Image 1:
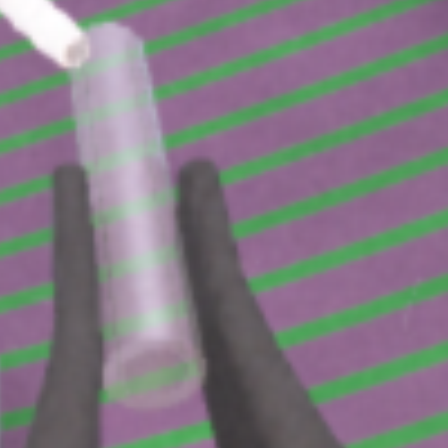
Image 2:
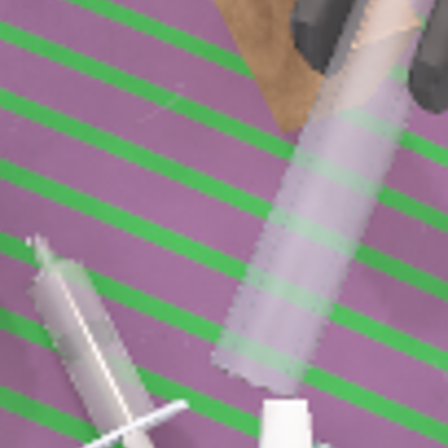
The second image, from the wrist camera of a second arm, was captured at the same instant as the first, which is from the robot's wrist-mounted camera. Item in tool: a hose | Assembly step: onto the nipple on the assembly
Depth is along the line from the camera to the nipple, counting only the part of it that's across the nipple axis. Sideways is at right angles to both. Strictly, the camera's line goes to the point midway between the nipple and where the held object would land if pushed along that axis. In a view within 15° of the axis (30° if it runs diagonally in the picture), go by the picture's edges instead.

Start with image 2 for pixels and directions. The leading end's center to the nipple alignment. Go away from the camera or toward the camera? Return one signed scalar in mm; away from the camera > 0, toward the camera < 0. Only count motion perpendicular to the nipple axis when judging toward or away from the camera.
-1
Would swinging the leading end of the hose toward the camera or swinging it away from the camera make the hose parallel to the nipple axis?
toward
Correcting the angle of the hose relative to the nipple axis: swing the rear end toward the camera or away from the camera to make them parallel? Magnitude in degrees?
away, 2°
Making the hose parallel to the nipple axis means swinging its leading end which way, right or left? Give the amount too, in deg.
right, 23°
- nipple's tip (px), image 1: [74, 51]
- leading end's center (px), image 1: [106, 54]
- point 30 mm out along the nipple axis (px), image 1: [206, 170]
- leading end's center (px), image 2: [252, 381]
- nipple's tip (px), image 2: [285, 399]
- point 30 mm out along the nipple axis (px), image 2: [276, 89]
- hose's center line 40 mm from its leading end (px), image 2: [403, 2]
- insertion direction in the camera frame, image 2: [0.02, 1.00, 0.02]
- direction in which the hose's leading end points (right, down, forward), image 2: [-0.37, 0.92, 0.10]
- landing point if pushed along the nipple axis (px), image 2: [252, 400]
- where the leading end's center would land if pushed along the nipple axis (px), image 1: [99, 48]
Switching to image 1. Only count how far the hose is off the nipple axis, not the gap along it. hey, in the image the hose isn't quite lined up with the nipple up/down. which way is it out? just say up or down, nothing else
up
